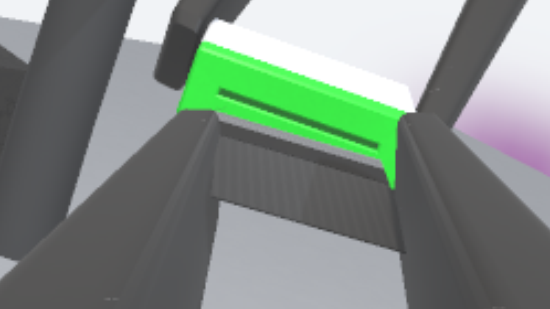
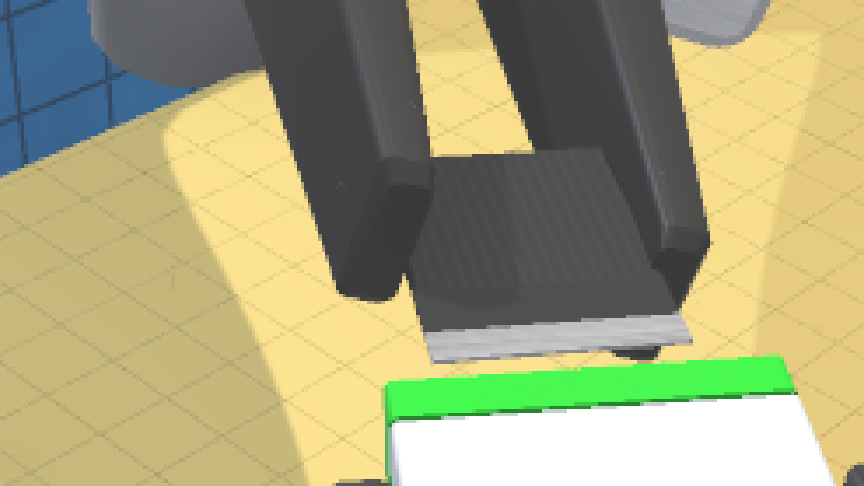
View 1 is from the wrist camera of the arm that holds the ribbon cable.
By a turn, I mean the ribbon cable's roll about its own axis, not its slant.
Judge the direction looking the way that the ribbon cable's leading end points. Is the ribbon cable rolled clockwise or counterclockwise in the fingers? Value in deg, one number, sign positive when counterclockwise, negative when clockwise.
-17
